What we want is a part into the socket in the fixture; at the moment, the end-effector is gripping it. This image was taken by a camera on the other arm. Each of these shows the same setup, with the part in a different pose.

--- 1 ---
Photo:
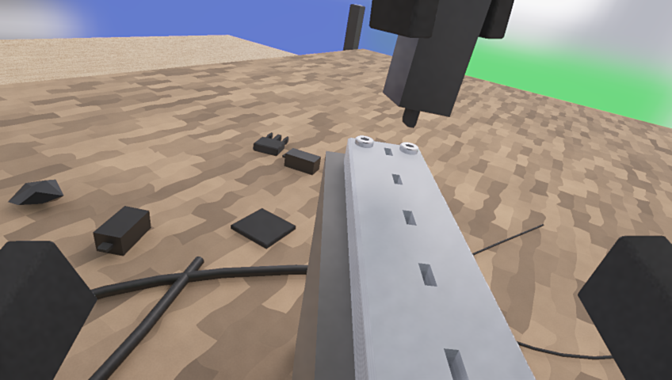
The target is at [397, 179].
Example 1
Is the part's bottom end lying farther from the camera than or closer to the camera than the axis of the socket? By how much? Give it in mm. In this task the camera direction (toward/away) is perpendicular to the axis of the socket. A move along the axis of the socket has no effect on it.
farther, 4.8 mm
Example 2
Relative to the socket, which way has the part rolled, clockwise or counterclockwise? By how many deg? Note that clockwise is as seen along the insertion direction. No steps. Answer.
counterclockwise, 7°
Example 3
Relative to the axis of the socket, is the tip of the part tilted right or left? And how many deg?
left, 2°
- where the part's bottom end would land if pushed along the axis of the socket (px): [395, 172]

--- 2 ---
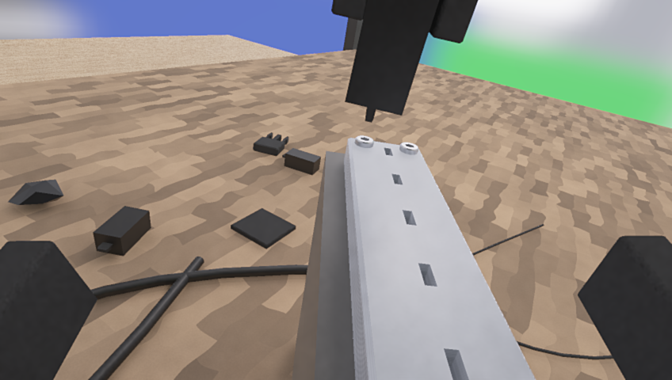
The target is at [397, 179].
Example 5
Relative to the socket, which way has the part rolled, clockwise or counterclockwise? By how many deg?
clockwise, 6°
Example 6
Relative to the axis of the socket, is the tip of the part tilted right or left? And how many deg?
left, 3°
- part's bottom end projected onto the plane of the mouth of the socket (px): [357, 171]

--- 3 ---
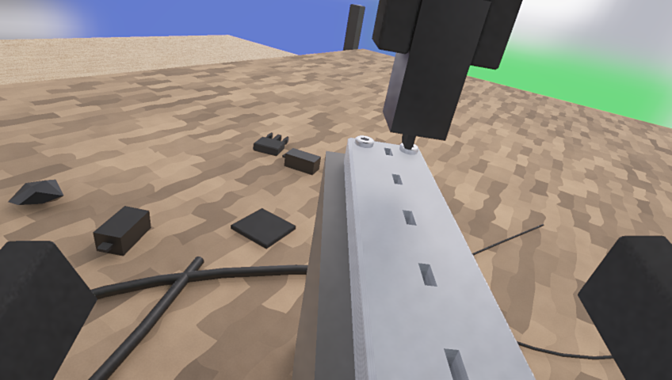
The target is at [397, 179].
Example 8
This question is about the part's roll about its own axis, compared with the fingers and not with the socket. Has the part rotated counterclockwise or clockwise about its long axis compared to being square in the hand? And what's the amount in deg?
0°
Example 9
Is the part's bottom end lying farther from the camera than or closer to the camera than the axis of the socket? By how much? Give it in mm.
closer, 0.1 mm
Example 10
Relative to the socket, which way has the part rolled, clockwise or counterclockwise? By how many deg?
0°
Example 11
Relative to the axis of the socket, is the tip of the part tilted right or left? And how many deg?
0°
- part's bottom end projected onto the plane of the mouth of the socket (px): [397, 179]

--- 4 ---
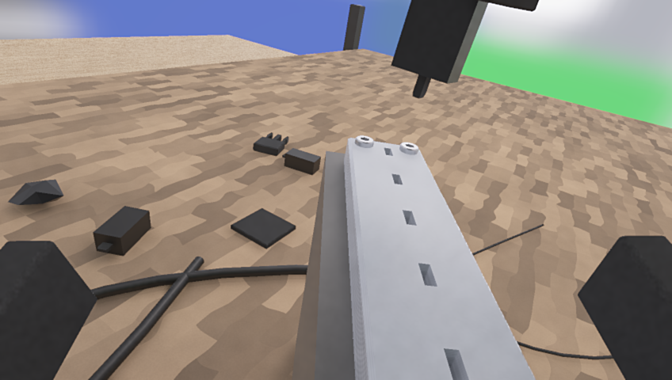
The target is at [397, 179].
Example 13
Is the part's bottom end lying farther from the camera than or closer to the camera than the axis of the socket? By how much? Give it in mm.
farther, 1.7 mm
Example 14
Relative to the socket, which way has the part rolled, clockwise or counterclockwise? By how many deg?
clockwise, 27°
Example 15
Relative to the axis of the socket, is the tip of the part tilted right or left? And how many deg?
left, 5°
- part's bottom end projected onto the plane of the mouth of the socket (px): [396, 176]

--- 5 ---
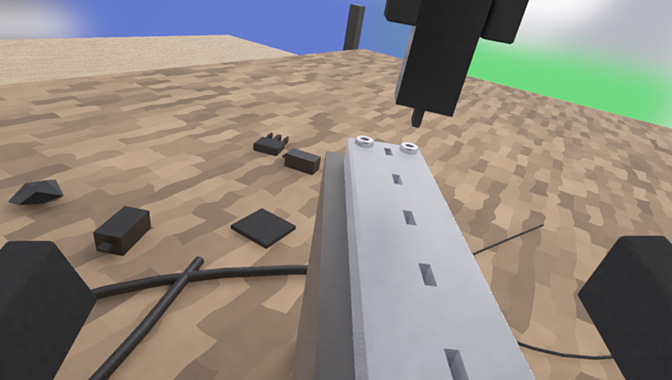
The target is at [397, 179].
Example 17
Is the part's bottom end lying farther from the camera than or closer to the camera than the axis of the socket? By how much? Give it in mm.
farther, 1.5 mm
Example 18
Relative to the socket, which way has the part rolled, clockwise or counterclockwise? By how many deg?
clockwise, 8°
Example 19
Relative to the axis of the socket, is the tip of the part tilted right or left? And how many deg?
left, 1°
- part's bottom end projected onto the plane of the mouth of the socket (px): [400, 177]

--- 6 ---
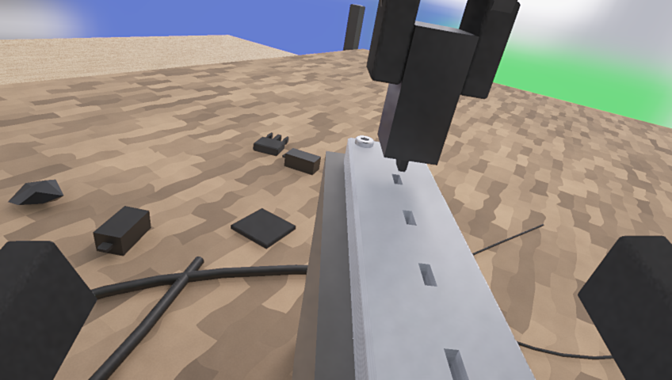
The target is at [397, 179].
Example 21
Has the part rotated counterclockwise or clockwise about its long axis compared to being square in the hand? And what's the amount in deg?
0°
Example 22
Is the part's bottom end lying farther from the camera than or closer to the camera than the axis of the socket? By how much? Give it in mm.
0.0 mm
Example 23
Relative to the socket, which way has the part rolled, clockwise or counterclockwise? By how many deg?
0°
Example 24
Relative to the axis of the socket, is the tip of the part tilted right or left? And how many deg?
0°
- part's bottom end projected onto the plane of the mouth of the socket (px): [397, 179]

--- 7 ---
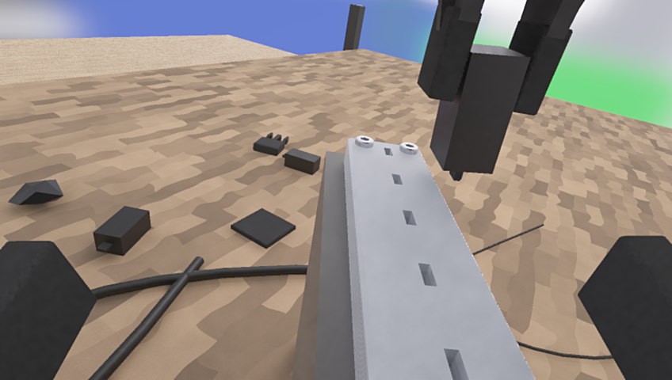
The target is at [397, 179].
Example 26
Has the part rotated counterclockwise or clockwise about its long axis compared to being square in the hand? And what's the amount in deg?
0°
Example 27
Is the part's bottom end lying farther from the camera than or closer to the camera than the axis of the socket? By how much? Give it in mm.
farther, 12.6 mm
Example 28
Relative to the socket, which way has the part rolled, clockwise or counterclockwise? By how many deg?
0°
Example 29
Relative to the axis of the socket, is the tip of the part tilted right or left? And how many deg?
right, 4°
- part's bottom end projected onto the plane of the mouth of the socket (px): [453, 178]

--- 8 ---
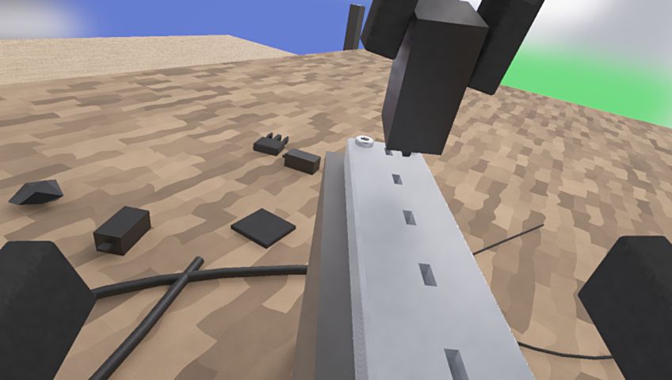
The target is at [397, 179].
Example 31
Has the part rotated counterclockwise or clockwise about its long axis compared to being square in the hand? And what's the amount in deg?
counterclockwise, 3°
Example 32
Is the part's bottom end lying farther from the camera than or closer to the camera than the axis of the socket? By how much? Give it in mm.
farther, 0.1 mm
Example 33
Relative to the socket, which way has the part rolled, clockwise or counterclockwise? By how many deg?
0°
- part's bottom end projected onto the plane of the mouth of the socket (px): [397, 179]
